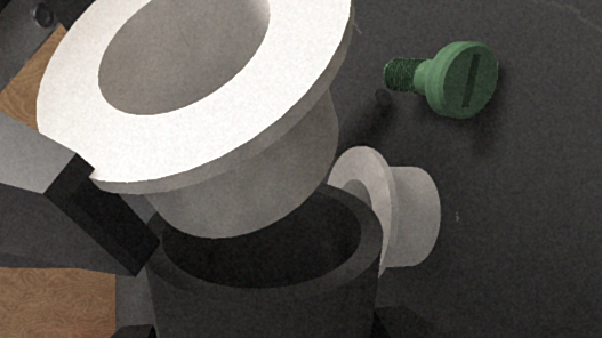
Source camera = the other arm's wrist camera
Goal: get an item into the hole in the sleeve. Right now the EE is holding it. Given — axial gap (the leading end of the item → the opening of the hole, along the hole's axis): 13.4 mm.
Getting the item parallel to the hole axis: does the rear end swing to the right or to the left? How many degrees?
Right, 18°
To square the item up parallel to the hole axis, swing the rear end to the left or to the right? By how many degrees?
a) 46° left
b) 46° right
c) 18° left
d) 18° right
d
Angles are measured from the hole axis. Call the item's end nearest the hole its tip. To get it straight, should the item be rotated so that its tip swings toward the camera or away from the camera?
Toward the camera
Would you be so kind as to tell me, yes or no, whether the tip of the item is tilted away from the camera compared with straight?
Yes
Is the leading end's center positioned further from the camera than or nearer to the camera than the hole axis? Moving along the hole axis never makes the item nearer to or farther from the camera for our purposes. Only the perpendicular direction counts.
Nearer
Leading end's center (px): (239, 151)
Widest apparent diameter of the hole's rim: 199 px
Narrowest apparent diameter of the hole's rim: 104 px
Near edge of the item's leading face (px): (256, 230)
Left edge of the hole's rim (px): (162, 233)
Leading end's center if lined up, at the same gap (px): (257, 145)
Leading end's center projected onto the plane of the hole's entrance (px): (244, 236)
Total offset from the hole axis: 3 mm
